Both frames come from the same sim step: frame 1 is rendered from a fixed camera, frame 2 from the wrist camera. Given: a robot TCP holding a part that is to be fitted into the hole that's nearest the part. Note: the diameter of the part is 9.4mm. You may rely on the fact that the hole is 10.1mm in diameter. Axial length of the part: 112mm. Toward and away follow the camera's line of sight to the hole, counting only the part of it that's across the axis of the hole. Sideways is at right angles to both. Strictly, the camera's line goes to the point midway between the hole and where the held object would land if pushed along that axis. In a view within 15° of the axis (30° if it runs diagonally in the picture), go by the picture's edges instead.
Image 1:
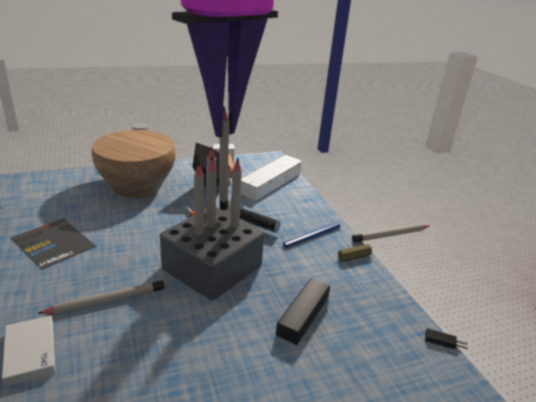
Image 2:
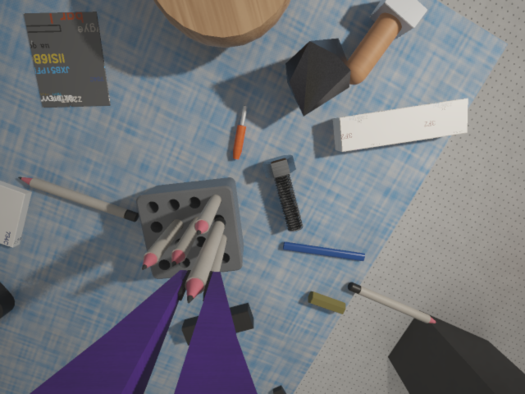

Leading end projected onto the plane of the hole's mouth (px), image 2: (221, 218)
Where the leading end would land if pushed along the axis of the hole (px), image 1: (223, 217)
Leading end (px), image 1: (223, 208)
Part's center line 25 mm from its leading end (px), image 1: (223, 187)
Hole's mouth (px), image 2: (218, 220)
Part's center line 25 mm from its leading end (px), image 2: (216, 233)
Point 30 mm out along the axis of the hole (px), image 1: (223, 194)
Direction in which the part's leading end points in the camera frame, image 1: [-0.05, 0.87, 0.49]
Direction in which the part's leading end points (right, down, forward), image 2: [-0.02, -0.22, 0.98]
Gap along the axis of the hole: 11 mm
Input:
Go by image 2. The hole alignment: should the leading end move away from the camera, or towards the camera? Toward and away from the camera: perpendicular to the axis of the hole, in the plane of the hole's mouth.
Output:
Away
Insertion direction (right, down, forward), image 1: [-0.07, 0.86, 0.50]
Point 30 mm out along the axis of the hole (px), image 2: (213, 232)
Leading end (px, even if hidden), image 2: (220, 222)
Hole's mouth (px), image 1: (222, 218)
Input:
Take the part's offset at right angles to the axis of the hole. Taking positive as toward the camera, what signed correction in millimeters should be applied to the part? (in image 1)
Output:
+3 mm
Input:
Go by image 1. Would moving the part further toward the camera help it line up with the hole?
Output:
Yes
